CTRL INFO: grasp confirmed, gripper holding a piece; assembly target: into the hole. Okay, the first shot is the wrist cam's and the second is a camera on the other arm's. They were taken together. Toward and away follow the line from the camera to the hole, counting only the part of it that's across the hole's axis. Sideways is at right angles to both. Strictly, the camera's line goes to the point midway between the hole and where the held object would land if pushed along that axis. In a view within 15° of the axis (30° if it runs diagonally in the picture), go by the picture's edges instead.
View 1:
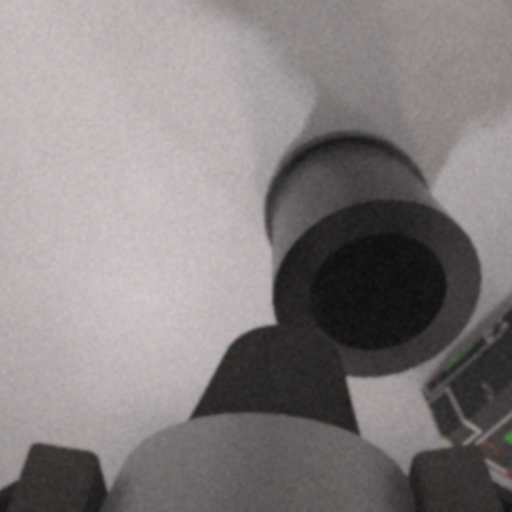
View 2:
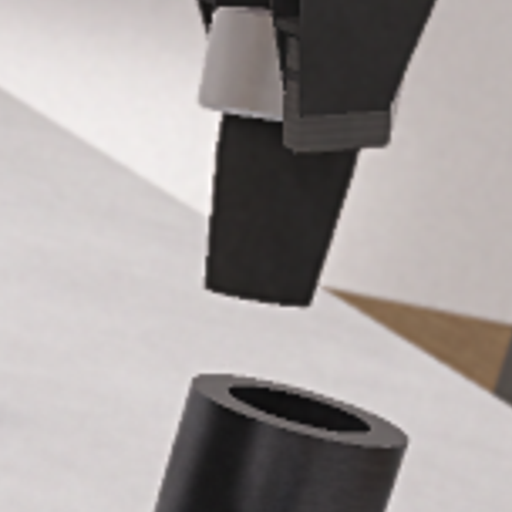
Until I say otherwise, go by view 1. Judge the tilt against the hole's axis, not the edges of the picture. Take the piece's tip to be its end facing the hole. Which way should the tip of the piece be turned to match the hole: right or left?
Left
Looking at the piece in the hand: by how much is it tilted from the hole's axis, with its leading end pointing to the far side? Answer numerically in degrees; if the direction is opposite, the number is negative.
-3
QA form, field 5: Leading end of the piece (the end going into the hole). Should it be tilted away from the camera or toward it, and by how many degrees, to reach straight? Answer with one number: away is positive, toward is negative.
3°
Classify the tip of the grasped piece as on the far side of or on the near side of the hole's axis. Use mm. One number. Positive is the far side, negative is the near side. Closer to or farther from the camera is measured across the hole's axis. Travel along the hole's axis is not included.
3.4
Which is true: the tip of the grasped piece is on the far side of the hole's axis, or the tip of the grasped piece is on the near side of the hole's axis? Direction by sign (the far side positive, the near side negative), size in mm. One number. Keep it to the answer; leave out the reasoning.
3.4
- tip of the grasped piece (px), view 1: [282, 370]
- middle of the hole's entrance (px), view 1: [379, 294]
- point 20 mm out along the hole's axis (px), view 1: [400, 348]
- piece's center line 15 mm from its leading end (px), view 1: [274, 430]
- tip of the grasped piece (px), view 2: [256, 296]
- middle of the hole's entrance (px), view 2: [298, 408]
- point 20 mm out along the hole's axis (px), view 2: [334, 291]
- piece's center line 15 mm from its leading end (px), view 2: [274, 209]
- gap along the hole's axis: 14.1 mm
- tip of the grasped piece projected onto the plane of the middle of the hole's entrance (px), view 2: [233, 375]
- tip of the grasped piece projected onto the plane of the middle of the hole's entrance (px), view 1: [281, 329]
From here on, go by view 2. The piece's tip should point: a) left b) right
a
